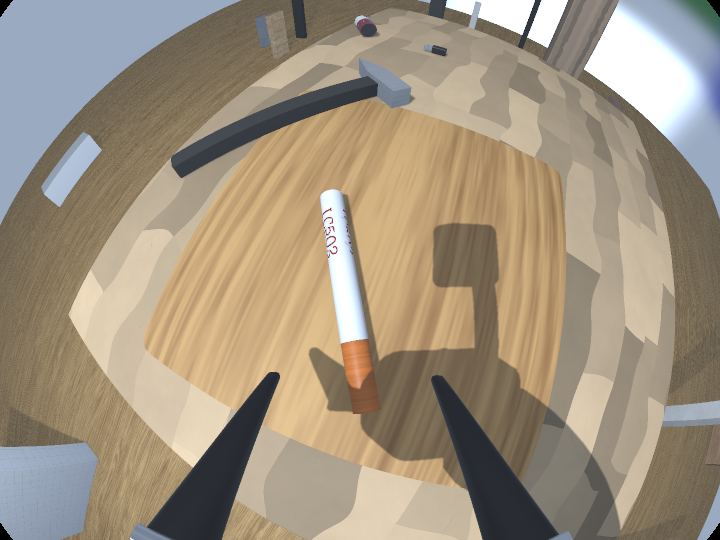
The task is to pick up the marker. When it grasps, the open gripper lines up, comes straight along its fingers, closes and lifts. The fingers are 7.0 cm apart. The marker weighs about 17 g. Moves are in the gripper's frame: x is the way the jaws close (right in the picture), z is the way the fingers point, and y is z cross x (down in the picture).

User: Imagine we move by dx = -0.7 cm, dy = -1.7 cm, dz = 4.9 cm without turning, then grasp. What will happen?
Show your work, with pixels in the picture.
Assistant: Open fingertips: [286, 304] and [403, 306]
Their height above the table: 0.7 cm
Way in: clear.
The fingers overlap it by 1.3 cm from their tips.
Width at the pads: 1.6 cm
Once gripped, the pads press on it about 10° from head-on.
Weight: about 17 g
Center of mass: [346, 292]
The pads can hold that.
Answer: It's held firmly, and lifts cleanly.

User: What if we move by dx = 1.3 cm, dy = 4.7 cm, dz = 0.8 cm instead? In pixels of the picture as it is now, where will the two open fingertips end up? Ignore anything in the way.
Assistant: [316, 432] and [437, 430]

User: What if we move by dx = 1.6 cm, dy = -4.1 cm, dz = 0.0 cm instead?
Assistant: [309, 294] and [479, 296]

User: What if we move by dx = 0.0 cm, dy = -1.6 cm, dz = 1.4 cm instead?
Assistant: [283, 332] and [428, 335]

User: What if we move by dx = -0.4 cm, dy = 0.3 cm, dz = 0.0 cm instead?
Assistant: [272, 379] and [422, 383]
